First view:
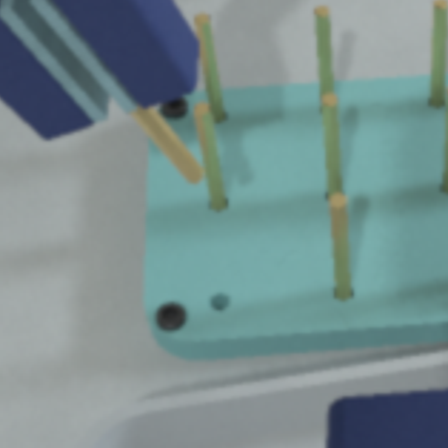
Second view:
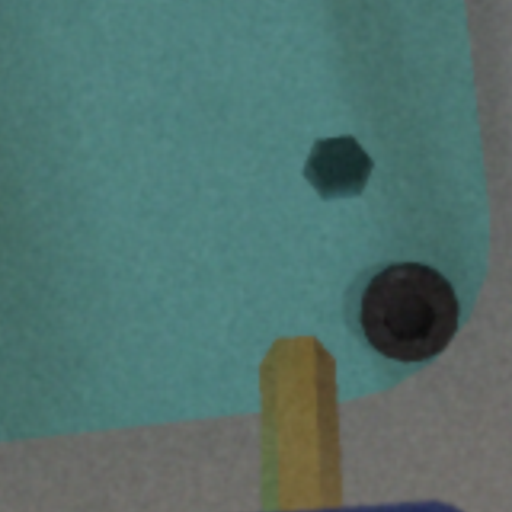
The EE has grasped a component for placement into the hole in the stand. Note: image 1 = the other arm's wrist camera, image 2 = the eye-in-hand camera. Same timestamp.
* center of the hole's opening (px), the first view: (220, 301)
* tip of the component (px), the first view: (197, 177)
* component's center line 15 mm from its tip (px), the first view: (151, 122)
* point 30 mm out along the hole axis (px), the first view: (200, 202)
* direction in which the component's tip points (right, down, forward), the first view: [0.37, 0.52, 0.77]
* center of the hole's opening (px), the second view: (337, 168)
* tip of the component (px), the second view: (297, 359)
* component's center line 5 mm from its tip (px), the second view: (299, 431)
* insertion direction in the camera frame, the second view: [0.04, -0.29, 0.96]
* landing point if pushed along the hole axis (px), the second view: (315, 169)
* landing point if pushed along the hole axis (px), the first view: (220, 295)
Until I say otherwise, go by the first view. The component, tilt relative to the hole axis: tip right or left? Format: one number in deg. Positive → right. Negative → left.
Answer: 21
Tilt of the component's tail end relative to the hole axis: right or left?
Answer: left
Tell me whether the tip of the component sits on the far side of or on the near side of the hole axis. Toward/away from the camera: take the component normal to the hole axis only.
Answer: far side
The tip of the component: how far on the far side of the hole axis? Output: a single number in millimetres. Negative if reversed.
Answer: 1
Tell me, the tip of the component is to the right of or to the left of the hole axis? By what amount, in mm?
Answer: 0 mm
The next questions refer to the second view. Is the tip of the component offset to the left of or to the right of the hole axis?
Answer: left
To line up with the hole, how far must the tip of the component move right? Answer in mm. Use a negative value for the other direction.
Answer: 1
